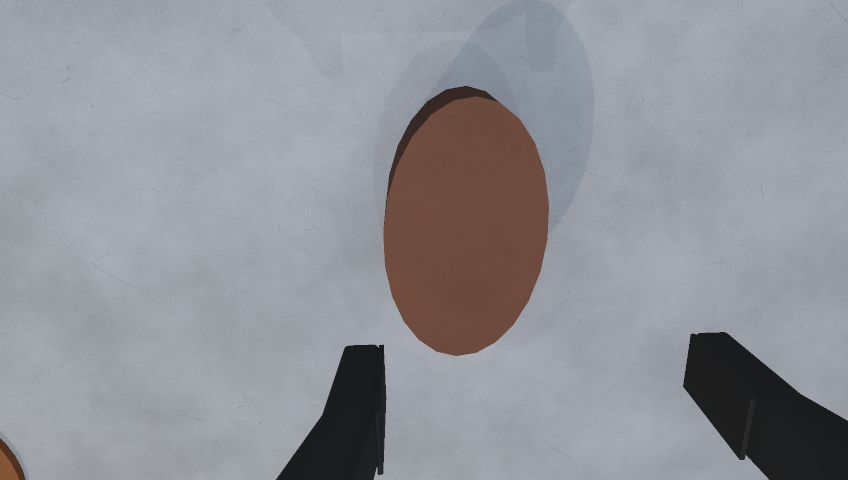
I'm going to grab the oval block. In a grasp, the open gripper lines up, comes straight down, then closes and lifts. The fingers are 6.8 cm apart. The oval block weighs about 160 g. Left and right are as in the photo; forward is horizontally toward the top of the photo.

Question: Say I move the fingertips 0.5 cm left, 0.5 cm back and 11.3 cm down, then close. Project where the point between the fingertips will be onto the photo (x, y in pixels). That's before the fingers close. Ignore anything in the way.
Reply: (464, 226)

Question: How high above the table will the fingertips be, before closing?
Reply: 1.5 cm

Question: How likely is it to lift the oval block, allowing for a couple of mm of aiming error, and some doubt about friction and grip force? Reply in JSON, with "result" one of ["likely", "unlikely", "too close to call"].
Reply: {"result": "likely"}

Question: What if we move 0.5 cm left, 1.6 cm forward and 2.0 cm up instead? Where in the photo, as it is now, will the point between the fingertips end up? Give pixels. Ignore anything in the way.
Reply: (537, 349)

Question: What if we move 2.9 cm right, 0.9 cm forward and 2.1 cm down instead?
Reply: (633, 288)

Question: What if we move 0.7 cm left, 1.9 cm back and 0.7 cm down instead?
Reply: (498, 416)

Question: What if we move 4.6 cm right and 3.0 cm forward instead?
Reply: (765, 236)
